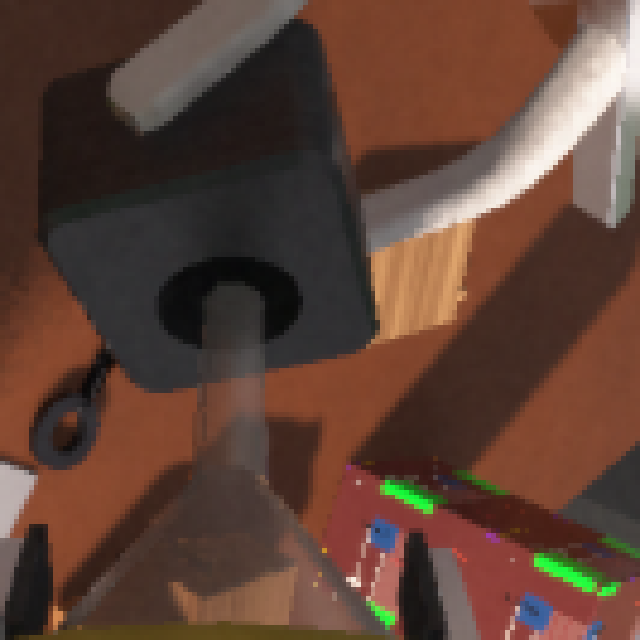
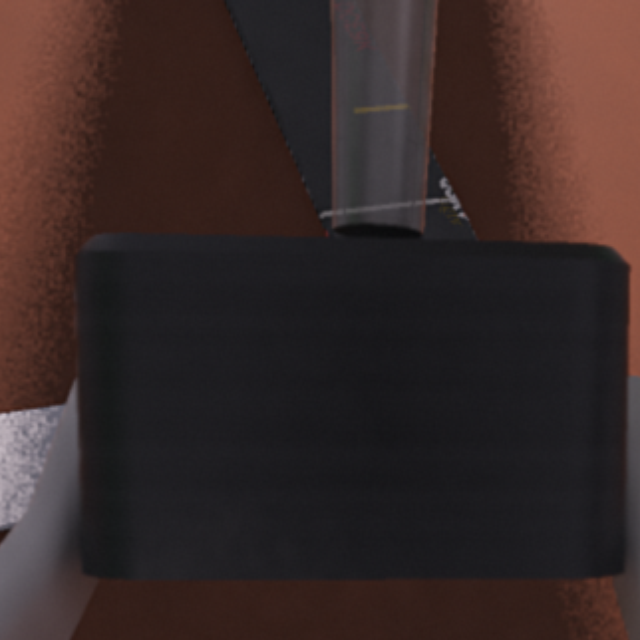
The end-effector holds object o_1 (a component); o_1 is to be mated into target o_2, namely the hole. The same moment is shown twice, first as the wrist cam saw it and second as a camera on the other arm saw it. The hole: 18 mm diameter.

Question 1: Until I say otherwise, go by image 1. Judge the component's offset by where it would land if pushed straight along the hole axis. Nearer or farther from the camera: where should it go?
farther

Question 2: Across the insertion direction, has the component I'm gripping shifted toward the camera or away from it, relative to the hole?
It has shifted toward the camera.

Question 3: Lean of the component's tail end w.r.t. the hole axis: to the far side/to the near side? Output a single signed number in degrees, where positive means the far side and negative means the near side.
-1
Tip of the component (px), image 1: [233, 301]
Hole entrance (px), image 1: [229, 306]
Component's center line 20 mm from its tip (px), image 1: [230, 446]
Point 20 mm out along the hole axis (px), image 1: [239, 447]
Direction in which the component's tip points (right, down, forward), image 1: [0.00, -0.88, 0.47]
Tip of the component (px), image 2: [378, 232]
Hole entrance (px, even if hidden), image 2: [334, 262]
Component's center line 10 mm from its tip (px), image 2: [382, 96]
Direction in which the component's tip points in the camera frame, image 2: [-0.03, 1.00, 0.03]
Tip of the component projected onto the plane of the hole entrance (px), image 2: [378, 261]
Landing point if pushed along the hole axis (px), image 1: [232, 287]
